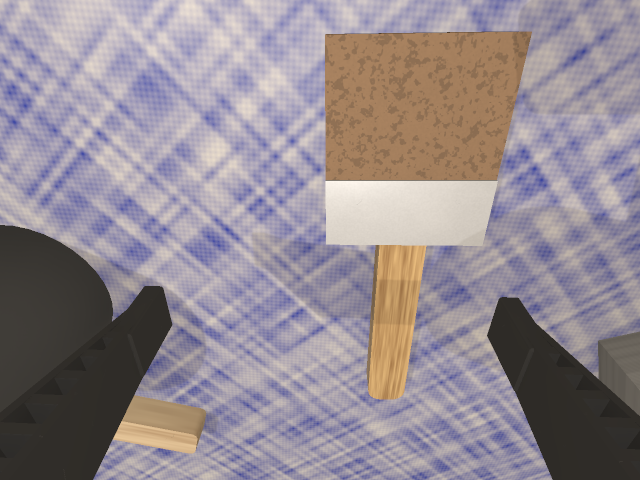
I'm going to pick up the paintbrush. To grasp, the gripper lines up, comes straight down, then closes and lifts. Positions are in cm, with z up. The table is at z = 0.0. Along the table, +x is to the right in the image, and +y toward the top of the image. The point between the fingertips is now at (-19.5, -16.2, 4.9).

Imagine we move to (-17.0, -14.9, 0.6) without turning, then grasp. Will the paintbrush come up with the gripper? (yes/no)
yes
